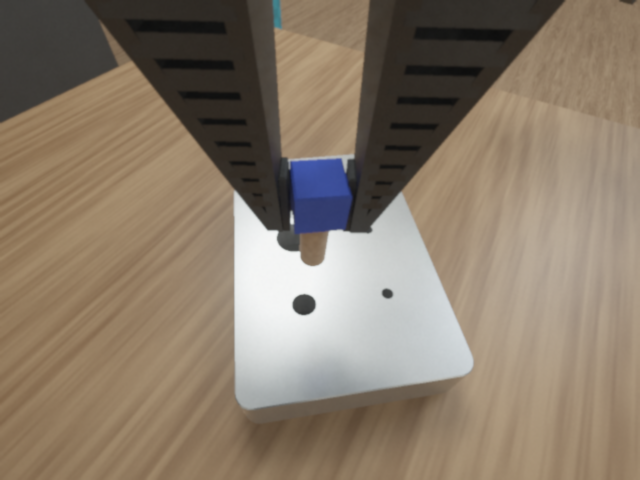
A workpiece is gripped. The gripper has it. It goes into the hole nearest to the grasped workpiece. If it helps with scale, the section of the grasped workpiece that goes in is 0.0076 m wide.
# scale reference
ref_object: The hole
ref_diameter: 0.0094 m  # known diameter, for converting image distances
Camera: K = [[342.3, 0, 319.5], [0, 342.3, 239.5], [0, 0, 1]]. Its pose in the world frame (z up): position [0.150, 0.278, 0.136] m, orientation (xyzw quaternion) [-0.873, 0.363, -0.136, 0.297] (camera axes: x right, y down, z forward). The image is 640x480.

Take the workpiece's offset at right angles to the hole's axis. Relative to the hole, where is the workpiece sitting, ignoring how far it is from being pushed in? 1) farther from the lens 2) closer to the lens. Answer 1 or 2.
2
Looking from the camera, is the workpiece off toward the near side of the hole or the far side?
Near side
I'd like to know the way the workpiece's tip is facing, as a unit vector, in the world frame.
[0.03, 0.09, -1.00]
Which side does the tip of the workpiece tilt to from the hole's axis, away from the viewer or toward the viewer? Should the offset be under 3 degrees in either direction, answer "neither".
away
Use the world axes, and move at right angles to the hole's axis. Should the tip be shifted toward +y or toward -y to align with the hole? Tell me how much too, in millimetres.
3 mm +y
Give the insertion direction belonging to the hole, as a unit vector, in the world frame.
[0.00, 0.00, -1.00]
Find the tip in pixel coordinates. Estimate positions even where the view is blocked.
(312, 256)
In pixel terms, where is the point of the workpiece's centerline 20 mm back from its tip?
(316, 215)
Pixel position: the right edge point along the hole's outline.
(316, 304)
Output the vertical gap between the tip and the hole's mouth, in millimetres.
33
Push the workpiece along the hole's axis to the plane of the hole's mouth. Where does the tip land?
(312, 308)
